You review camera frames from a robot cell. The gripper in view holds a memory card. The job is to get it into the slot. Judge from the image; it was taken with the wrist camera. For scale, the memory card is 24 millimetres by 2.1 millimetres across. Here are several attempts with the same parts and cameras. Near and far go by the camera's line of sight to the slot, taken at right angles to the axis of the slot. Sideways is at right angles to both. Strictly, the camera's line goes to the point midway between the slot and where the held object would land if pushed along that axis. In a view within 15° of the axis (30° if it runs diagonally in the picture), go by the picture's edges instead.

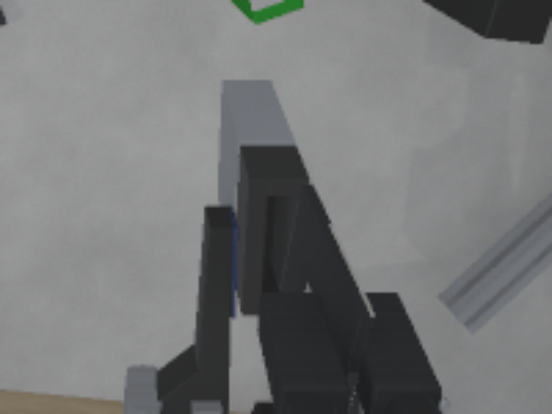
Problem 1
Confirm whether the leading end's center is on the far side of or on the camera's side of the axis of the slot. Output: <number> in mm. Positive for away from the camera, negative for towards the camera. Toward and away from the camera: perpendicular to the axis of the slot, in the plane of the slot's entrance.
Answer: -16
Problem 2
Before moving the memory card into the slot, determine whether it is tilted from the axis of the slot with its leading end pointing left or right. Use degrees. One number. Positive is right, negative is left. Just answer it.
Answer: -2.8
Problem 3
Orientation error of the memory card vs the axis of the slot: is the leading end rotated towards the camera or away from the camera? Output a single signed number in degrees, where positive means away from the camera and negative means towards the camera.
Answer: -4.5

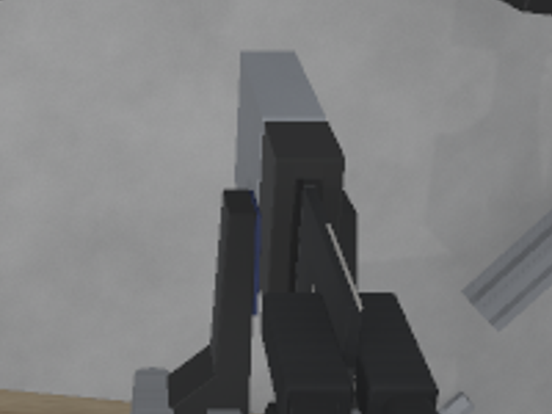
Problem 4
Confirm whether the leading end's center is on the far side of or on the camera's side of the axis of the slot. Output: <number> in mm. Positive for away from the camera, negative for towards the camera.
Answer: 0
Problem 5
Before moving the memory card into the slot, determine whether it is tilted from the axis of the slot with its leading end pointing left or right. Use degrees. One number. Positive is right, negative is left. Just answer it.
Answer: -0.2
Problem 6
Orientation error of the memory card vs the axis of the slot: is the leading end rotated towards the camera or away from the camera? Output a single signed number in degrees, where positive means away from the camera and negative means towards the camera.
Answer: 0.0

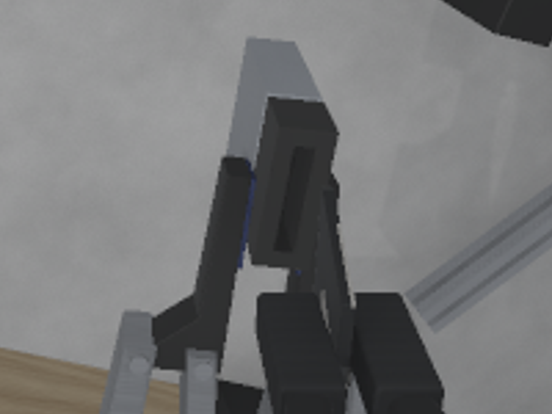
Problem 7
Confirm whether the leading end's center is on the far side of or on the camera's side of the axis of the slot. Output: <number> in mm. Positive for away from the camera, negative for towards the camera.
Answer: -5
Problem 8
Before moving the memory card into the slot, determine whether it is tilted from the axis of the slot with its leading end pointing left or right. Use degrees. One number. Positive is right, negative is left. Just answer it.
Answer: 6.9
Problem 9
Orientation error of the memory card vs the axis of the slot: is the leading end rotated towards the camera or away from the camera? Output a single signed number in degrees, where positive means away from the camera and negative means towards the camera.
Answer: 3.9

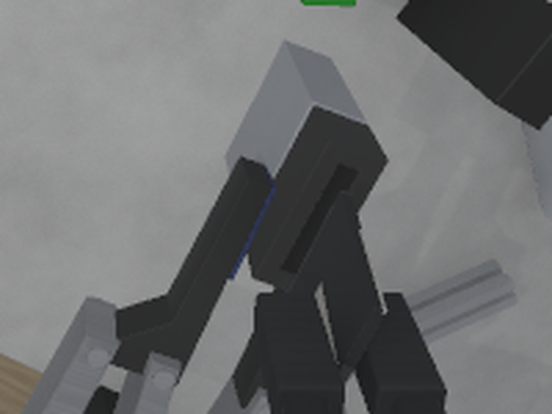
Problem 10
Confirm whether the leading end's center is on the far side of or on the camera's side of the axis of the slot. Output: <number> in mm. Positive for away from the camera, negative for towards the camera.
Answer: -1
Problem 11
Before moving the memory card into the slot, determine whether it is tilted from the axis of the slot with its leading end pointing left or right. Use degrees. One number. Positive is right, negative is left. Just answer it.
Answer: 4.4
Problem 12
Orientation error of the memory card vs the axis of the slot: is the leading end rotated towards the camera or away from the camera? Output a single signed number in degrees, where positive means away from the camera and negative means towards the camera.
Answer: 3.6

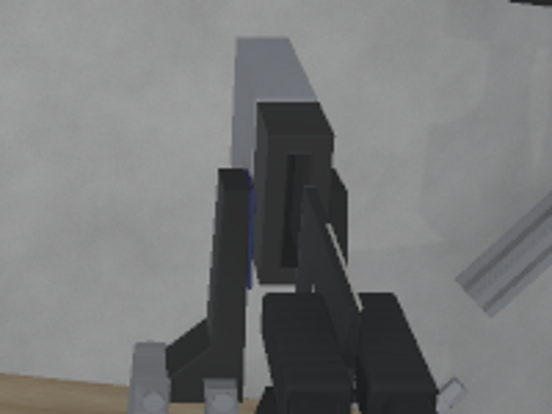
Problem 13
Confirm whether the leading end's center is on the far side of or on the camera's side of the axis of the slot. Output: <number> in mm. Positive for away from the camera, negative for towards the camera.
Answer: 0
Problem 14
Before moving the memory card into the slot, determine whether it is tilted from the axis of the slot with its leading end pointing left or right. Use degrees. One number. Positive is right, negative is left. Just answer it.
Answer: 0.0
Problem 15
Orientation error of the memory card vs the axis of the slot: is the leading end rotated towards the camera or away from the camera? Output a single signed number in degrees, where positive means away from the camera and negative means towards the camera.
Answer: 0.0

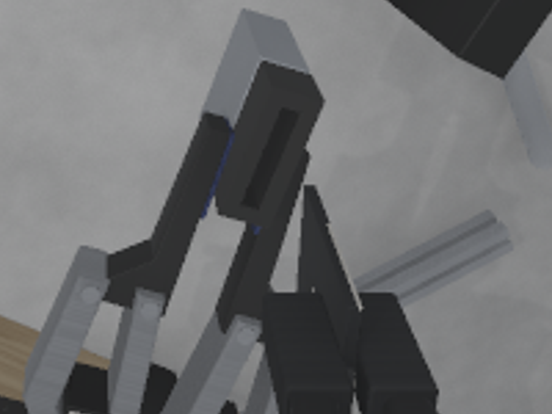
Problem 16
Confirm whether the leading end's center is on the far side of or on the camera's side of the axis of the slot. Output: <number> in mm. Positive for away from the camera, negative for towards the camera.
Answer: -2
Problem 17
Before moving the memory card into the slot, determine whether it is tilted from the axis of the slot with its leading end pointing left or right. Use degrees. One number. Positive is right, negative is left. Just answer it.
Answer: 0.1
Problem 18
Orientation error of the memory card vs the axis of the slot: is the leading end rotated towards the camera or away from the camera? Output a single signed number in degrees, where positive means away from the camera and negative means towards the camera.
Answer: 0.4

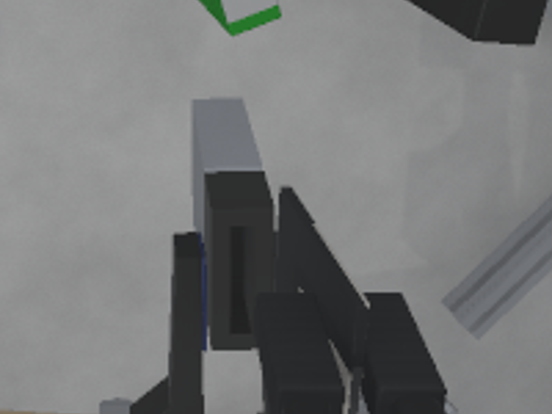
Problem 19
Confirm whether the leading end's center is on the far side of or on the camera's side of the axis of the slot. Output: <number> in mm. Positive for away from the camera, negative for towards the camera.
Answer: -15
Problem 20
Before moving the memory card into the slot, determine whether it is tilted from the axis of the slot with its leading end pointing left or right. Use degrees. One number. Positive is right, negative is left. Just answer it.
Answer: -10.2

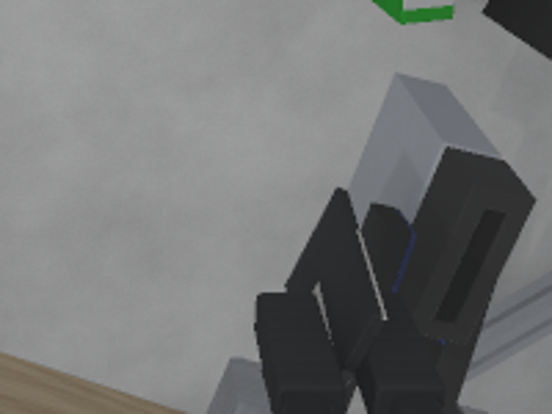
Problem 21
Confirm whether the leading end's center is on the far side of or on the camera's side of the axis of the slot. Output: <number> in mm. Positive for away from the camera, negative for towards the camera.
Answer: -20
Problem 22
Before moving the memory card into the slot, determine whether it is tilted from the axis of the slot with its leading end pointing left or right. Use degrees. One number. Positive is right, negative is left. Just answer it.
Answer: 4.0
